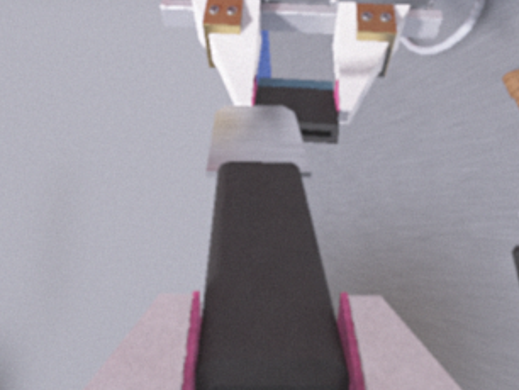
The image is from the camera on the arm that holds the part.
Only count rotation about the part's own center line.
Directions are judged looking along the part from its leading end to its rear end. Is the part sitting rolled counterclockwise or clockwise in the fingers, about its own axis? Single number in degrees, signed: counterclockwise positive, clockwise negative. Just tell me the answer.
0
